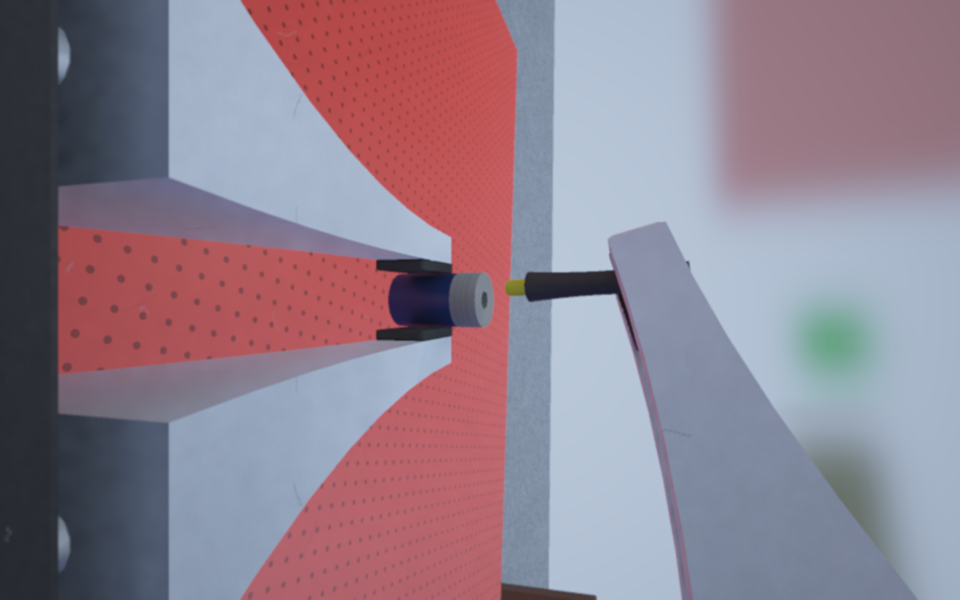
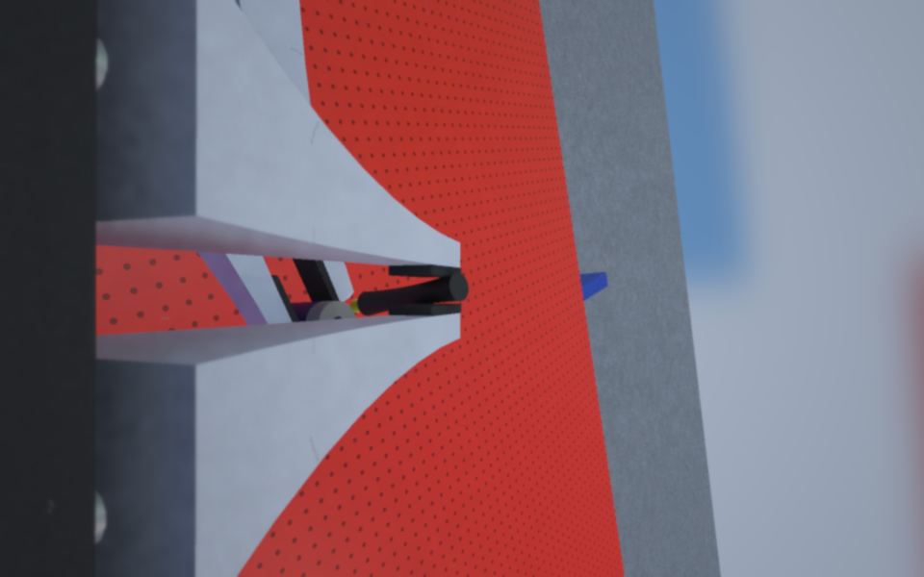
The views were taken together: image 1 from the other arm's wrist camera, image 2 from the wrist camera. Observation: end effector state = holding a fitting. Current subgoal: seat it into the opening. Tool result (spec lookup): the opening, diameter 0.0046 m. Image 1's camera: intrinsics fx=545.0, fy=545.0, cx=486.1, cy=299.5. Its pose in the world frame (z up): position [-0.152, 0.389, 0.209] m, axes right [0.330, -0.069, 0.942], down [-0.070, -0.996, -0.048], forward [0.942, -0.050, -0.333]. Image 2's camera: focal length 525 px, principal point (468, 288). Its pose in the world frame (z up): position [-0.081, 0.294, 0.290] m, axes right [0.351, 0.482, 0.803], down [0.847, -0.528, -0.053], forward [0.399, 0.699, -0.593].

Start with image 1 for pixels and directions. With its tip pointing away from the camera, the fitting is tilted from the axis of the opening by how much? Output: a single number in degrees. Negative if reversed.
+5
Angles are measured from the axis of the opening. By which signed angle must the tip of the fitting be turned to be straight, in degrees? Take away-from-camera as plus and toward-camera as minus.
-5°
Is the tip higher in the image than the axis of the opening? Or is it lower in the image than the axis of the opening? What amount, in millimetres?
3 mm higher
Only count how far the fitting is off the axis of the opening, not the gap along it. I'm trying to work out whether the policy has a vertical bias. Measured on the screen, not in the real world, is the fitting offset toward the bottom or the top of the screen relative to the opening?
Top
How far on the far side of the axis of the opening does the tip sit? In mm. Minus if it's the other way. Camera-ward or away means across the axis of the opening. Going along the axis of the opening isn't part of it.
-4
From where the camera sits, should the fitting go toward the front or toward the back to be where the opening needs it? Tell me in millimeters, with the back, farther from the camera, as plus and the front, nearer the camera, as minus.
+4 mm
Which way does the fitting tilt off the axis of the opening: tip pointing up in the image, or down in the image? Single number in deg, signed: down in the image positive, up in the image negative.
+3
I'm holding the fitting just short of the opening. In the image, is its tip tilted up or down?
Down
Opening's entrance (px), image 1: (484, 300)
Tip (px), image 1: (507, 288)
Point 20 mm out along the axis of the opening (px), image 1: (562, 300)
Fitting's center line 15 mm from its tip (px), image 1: (567, 284)
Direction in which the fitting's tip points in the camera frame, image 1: [-0.90, 0.04, 0.42]
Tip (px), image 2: (354, 306)
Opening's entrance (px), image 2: (338, 323)
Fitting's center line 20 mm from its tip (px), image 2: (400, 297)
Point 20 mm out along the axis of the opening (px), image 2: (382, 323)
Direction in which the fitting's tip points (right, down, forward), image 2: [-0.77, 0.14, 0.63]
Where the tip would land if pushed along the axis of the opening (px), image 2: (339, 306)
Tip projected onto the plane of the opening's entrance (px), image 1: (478, 288)
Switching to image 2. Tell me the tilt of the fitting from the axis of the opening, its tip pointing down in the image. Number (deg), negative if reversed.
+6
